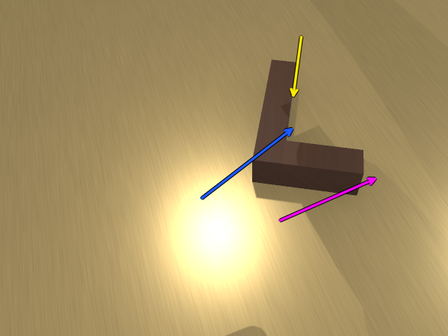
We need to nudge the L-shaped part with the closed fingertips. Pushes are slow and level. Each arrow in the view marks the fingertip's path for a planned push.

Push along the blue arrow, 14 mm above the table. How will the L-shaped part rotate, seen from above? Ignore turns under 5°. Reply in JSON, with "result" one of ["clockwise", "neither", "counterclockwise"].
{"result": "counterclockwise"}
